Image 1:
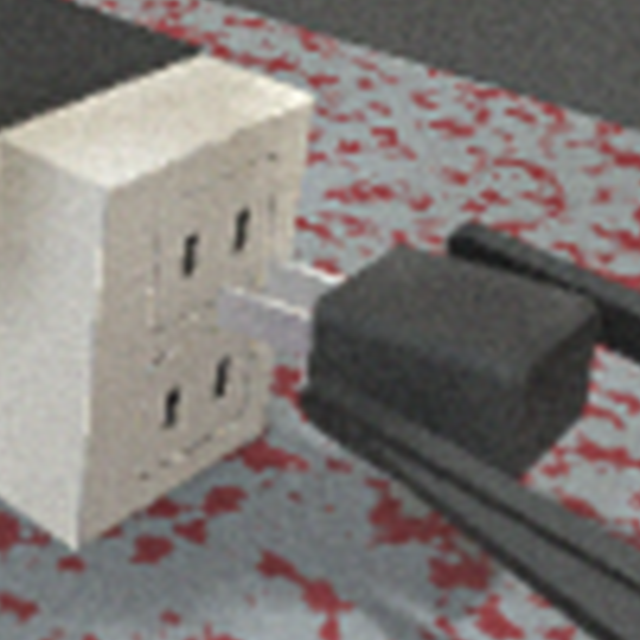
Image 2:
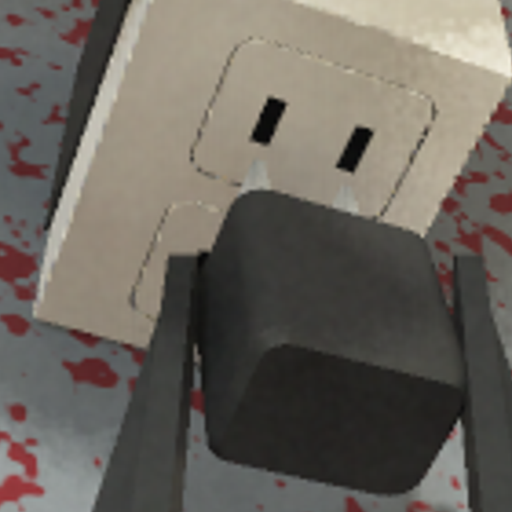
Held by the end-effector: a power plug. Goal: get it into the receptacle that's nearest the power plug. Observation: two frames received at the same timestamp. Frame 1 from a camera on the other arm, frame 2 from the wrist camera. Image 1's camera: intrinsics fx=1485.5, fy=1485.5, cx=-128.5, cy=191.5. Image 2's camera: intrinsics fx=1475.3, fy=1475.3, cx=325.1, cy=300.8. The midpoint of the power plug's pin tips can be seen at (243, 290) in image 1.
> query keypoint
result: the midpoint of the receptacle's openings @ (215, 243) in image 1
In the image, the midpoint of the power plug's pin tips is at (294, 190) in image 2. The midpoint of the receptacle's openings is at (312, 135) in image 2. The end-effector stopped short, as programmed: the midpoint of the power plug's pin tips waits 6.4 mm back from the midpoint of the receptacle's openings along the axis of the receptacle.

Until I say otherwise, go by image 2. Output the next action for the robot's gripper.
Swing the power plug's tail end 6 deg left and 4 deg farther from the camera, pivoting on its leading end. Shift the power plug 2.5 mm right and 4.5 mm closer to the camera. Then push it straight in.
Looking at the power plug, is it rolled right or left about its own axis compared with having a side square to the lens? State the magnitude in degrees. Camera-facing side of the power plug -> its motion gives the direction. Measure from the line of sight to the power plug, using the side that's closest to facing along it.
Right, 32 deg
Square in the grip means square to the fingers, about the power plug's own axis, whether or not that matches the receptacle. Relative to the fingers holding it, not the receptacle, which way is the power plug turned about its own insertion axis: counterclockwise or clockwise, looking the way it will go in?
Clockwise
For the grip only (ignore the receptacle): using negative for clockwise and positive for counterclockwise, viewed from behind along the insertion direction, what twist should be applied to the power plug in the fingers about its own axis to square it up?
23°
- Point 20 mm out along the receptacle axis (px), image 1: (326, 296)
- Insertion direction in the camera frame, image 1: [-0.65, -0.36, 0.68]
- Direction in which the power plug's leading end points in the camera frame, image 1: [-0.70, -0.24, 0.67]
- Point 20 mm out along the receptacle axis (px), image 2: (314, 225)
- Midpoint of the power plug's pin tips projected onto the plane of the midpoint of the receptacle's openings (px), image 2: (294, 163)
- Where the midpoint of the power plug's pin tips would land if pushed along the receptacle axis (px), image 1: (209, 273)
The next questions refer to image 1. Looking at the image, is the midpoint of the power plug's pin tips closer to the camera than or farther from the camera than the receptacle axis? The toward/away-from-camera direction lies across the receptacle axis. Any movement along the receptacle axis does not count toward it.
Farther
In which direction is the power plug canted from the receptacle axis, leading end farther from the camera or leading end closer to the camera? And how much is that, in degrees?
0 deg
